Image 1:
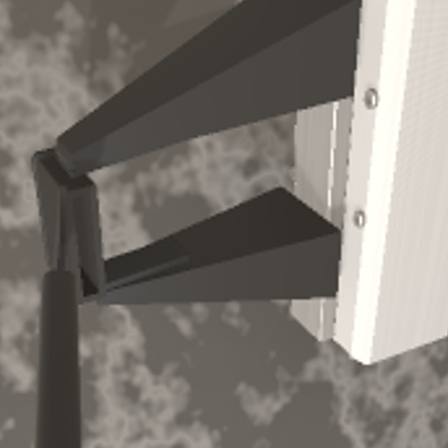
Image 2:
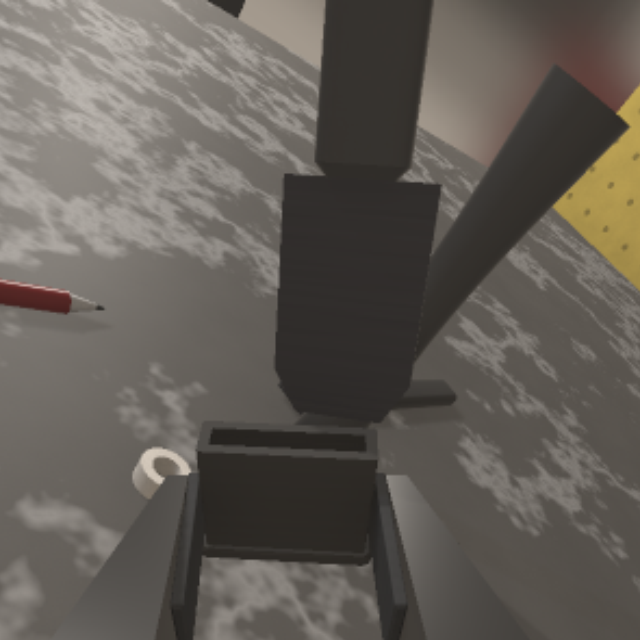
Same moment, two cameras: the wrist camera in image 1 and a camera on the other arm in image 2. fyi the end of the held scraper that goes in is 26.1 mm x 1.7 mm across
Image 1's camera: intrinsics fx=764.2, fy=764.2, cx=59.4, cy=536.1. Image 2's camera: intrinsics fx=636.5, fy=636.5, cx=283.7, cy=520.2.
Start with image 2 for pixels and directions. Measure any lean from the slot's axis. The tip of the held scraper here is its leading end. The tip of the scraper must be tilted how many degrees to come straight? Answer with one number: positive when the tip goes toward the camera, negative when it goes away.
-17°

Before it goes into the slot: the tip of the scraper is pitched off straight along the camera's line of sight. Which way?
Toward the lens

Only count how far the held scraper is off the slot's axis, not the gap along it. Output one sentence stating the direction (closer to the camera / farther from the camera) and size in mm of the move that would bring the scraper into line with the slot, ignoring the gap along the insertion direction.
Move it 7 mm closer to the camera.

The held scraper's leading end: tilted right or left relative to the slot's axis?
Left

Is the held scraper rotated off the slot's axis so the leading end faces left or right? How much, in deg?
Left, 2 degrees

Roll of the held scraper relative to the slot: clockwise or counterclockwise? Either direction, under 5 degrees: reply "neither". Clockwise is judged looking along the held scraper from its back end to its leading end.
Clockwise

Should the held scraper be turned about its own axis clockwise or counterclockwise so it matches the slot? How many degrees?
Counterclockwise, 12 degrees
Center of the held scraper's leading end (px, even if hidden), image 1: [58, 223]
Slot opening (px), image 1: [86, 248]
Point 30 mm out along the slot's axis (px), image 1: [122, 296]
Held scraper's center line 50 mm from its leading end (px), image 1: [57, 316]
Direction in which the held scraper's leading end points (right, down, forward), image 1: [0.00, -0.71, 0.70]
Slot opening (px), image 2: [287, 439]
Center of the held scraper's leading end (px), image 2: [337, 416]
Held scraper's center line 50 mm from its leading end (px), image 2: [367, 115]
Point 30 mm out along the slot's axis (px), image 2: [290, 287]
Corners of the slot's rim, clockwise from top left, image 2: [212, 427], [365, 435], [366, 452], [208, 444]
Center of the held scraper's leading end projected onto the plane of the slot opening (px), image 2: [337, 418]
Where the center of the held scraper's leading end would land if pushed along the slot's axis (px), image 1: [58, 222]

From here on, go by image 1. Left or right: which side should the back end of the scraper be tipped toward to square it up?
Right

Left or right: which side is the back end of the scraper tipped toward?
Left
